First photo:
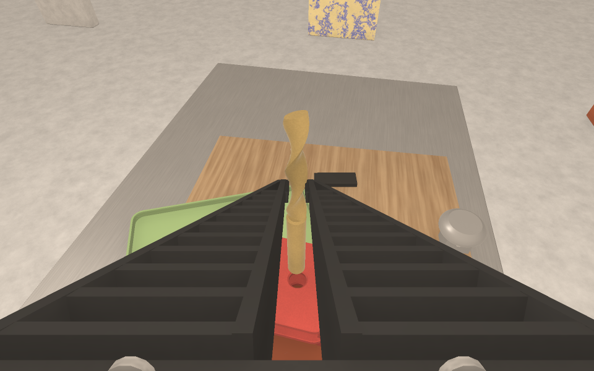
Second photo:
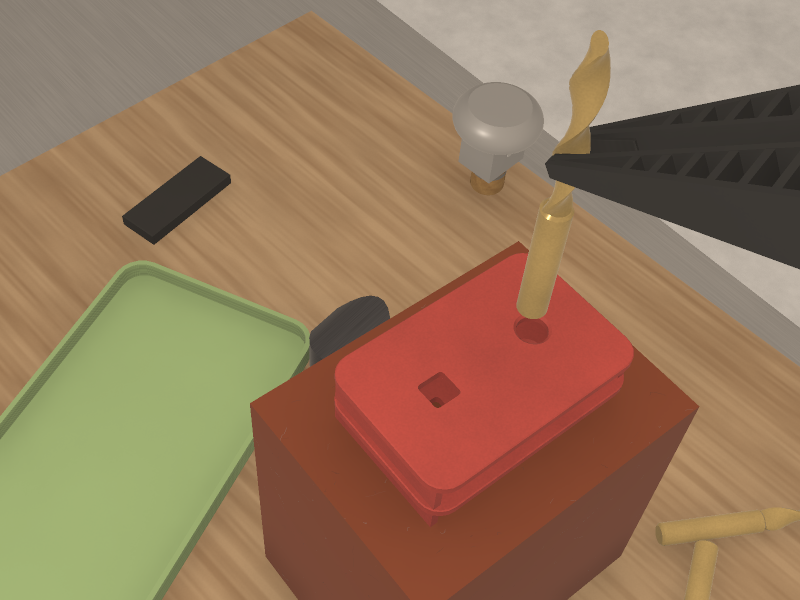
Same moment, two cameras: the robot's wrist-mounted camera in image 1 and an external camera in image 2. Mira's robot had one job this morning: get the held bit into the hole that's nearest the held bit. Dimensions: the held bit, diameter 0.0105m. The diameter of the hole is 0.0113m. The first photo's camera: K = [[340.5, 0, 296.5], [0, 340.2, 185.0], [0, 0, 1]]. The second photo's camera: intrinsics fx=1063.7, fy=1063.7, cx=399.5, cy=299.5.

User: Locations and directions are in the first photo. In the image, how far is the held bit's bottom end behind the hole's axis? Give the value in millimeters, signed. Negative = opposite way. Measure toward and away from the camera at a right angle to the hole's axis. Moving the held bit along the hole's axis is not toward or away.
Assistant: 1.9
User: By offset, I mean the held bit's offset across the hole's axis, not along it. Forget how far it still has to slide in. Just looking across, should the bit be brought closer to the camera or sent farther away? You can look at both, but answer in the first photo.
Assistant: closer
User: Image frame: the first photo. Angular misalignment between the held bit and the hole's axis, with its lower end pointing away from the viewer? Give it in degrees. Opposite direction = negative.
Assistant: 0
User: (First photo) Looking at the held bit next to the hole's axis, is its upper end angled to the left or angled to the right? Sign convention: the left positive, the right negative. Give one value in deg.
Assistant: 0
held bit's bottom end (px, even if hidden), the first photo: (296, 267)
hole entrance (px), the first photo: (297, 278)
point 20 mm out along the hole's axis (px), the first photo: (297, 261)
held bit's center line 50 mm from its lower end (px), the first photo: (296, 215)
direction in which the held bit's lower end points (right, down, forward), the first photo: [0.00, 0.70, 0.71]
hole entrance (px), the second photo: (532, 328)
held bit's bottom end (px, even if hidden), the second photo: (531, 308)
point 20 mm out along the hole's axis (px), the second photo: (542, 292)
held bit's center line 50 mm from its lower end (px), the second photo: (557, 206)
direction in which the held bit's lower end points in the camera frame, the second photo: [-0.06, 0.61, 0.79]
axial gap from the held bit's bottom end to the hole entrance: 10.5 mm
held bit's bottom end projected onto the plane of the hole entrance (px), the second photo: (526, 327)
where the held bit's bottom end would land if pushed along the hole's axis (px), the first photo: (296, 276)
